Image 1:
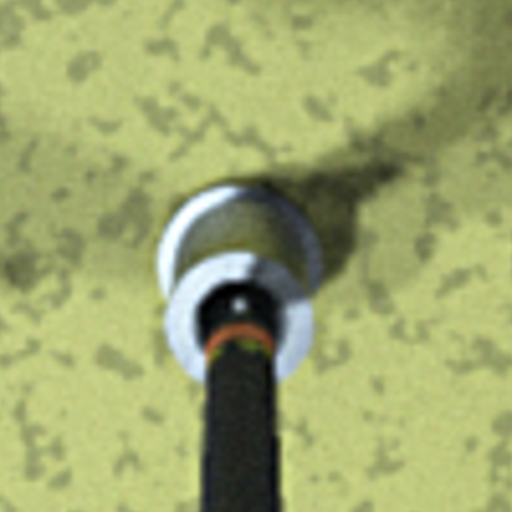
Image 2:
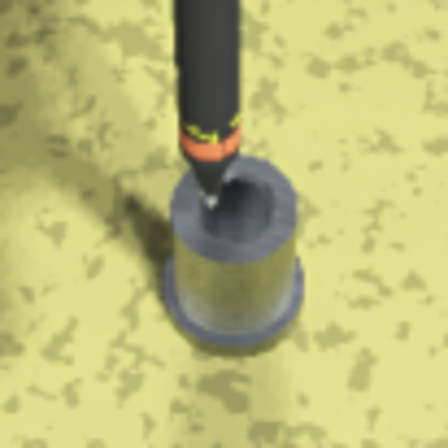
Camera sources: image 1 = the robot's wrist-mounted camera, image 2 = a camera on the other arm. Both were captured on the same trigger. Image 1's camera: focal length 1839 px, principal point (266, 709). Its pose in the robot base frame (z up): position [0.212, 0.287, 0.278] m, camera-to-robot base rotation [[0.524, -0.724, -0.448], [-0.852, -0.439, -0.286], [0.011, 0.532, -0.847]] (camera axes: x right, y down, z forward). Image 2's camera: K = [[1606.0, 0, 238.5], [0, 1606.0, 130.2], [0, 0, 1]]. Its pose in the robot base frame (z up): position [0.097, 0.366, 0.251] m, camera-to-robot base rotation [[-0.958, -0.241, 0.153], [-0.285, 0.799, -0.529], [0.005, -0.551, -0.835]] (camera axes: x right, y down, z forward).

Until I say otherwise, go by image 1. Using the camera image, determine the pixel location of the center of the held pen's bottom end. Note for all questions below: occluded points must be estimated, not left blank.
(241, 304)
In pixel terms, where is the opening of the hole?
(240, 324)
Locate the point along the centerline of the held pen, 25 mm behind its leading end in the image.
(241, 371)
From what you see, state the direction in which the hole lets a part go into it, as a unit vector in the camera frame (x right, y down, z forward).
[-0.01, -0.53, 0.85]
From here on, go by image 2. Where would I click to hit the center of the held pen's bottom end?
(210, 204)
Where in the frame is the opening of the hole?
(234, 207)
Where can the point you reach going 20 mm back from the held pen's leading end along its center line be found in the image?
(209, 134)
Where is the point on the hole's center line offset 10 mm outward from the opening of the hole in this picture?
(234, 174)
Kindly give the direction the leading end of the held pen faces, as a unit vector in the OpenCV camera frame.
[0.00, 0.55, 0.83]
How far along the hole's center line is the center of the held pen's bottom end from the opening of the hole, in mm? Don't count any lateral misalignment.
2 mm
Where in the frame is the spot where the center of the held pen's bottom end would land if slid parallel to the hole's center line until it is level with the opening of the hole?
(210, 211)
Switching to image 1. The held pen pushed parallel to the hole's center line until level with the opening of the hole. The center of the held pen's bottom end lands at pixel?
(241, 298)
